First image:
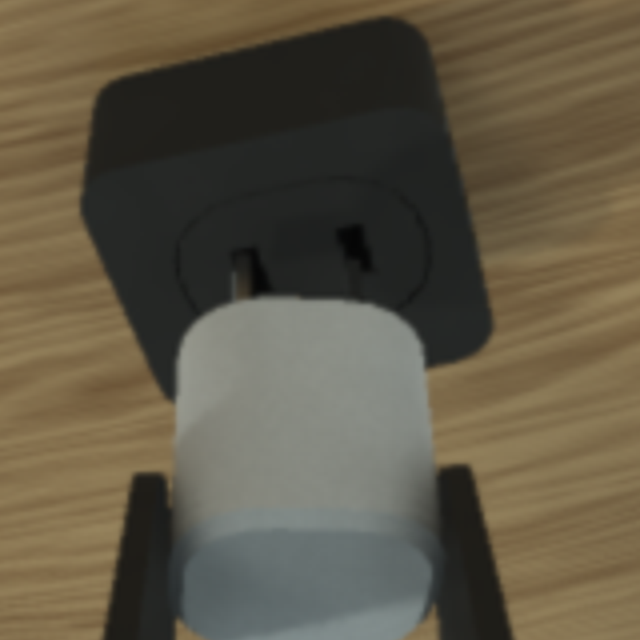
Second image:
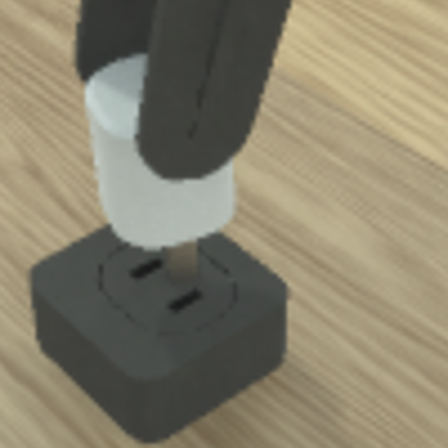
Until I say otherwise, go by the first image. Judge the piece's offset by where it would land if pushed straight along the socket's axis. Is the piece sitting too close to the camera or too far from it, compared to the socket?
Too close
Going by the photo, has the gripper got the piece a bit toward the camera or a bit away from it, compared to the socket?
A bit toward the camera, 2.4 mm.
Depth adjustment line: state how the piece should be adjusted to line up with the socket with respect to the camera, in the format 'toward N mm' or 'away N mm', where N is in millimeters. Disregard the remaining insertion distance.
away 2.4 mm
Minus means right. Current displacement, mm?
1.0 mm
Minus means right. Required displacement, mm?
-1.0 mm
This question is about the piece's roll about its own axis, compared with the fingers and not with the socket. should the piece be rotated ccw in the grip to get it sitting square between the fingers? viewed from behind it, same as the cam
yes
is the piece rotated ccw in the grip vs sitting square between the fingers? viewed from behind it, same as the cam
no
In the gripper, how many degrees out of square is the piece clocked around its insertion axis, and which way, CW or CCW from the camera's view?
5.6° CW
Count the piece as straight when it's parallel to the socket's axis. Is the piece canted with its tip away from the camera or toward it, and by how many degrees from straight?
Tip toward the camera, 2.7°
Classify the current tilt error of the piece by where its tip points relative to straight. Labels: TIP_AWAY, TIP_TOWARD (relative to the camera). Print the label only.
TIP_TOWARD
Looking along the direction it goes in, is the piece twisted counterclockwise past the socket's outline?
No.
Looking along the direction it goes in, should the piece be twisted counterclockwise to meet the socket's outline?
Yes.
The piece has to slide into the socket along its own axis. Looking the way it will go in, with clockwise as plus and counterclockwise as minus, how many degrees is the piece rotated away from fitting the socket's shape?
+18.9°
